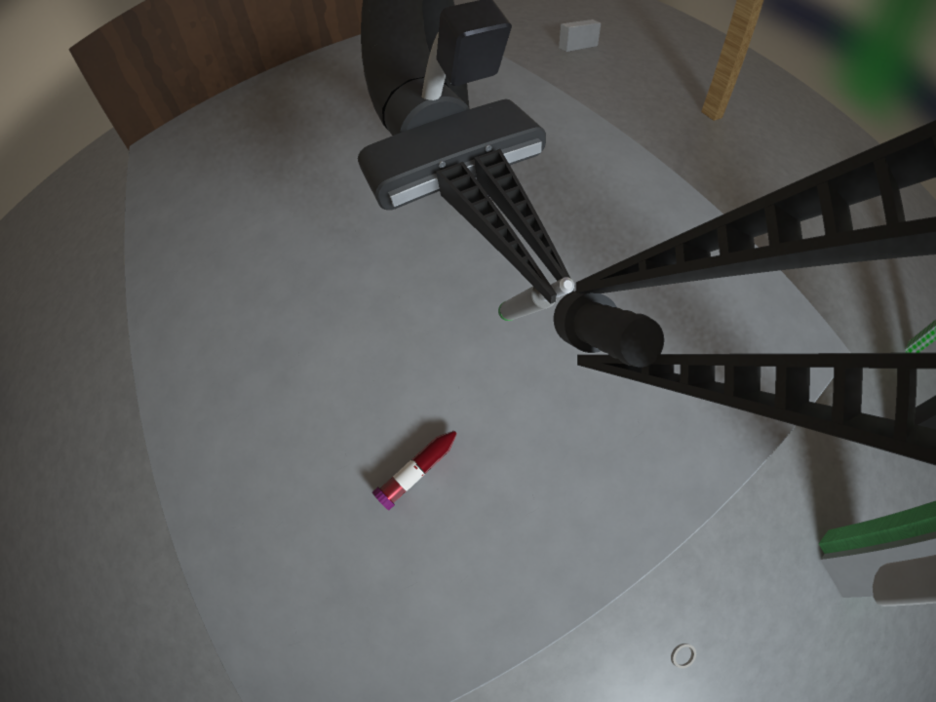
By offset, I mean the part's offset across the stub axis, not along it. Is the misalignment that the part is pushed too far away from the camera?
No
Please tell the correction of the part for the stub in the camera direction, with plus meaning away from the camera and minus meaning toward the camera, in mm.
+28.8 mm
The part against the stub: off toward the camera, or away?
toward the camera
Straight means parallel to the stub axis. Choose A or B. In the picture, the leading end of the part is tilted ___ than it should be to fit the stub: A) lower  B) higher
B
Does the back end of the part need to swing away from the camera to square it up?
Yes
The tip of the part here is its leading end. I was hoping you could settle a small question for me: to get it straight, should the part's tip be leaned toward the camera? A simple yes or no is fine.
Yes
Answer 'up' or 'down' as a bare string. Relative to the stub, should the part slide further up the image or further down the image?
up
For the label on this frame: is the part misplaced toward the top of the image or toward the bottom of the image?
Bottom
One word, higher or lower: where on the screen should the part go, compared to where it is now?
higher
